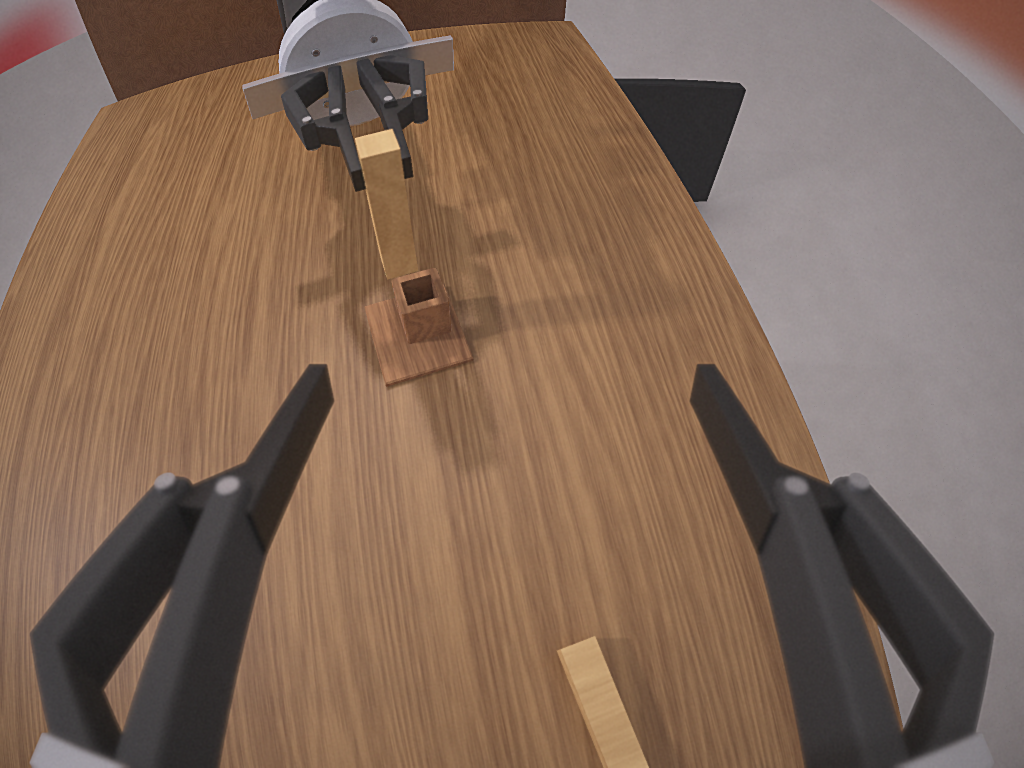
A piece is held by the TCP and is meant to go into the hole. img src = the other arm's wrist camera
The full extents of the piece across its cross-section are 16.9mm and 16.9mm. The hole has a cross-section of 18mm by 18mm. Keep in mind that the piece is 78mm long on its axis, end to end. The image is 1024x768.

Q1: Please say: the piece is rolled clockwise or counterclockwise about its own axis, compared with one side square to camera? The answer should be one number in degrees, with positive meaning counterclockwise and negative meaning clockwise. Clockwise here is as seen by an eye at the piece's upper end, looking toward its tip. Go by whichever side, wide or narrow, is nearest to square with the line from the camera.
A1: +5
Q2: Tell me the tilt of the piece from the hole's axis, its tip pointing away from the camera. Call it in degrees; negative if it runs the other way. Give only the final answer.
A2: 0
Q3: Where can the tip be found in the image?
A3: (399, 264)
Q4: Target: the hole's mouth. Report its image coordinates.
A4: (419, 289)
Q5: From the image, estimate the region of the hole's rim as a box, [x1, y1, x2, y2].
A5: [400, 274, 438, 305]
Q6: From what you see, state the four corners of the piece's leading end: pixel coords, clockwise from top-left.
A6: (380, 257), (410, 249), (418, 270), (387, 279)
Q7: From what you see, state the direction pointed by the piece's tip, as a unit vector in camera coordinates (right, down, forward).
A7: [-0.03, 0.50, 0.87]
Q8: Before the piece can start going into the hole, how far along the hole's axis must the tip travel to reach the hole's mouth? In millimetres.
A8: 24 mm
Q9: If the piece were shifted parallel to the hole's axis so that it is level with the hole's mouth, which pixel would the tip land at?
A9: (404, 292)
